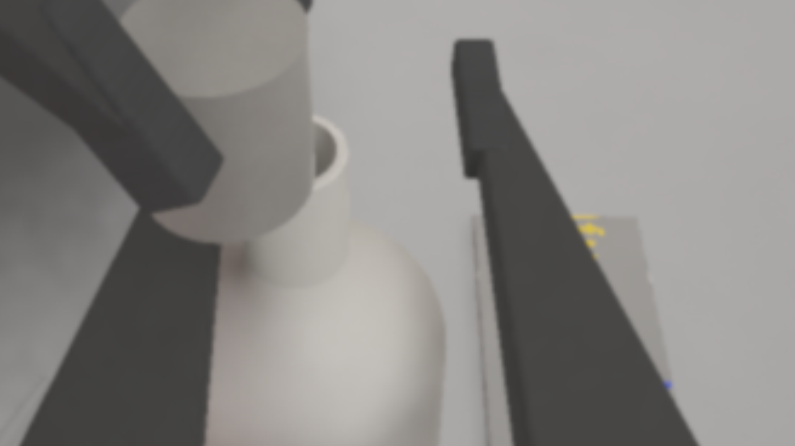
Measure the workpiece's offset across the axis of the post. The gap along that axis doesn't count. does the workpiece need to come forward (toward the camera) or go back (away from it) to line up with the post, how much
back, 12.8 mm
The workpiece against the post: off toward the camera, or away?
toward the camera
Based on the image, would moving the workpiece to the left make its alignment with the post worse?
Yes
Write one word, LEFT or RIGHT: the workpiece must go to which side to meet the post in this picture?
RIGHT
